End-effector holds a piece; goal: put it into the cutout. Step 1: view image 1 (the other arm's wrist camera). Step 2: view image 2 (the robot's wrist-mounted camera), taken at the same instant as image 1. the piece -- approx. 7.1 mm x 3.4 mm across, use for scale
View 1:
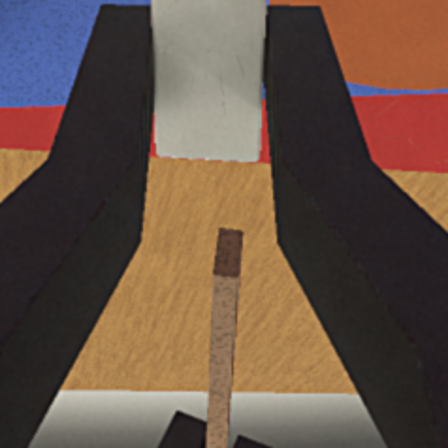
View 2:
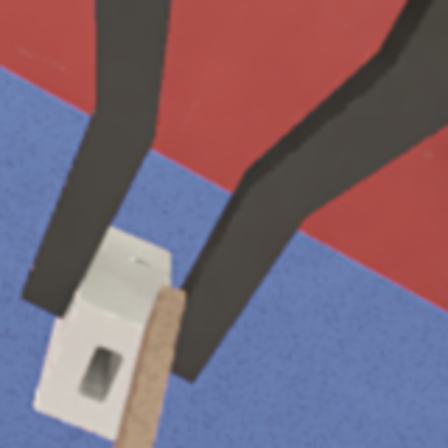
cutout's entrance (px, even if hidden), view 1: [212, 119]
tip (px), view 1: [228, 252]
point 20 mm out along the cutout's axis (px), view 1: [211, 222]
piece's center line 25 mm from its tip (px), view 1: [223, 346]
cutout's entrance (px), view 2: [100, 374]
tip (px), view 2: [164, 311]
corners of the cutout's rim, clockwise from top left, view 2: [96, 343], [125, 355], [103, 404], [75, 393]
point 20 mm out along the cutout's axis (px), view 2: [91, 432]
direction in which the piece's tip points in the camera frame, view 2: [0.14, -0.60, 0.79]
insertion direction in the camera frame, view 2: [0.05, -0.47, 0.88]
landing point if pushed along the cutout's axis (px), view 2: [165, 288]
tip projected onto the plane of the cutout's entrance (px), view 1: [229, 197]
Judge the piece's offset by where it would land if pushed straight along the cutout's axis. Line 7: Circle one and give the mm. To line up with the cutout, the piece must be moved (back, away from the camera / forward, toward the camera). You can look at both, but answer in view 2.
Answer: Back, away from the camera, 13.3 mm
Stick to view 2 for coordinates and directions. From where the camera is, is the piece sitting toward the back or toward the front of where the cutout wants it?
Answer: front
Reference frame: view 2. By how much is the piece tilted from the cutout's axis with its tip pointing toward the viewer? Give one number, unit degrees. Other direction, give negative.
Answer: +9
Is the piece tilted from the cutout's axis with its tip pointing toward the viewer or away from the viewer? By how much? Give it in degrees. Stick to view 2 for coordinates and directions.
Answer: 9° toward
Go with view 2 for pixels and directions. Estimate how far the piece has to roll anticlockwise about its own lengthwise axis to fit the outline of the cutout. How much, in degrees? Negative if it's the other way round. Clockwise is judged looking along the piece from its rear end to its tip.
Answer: -3
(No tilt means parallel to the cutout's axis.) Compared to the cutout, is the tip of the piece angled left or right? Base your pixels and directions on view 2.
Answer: Right.
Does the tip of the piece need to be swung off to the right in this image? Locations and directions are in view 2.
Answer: No.
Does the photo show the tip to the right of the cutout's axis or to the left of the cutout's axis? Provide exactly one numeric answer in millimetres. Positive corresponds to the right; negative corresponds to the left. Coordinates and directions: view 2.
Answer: +7.7
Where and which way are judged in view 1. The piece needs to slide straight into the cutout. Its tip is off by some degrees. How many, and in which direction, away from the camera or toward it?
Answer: 10 degrees, toward the camera.
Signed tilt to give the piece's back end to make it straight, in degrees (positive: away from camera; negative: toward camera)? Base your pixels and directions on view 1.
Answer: -10°
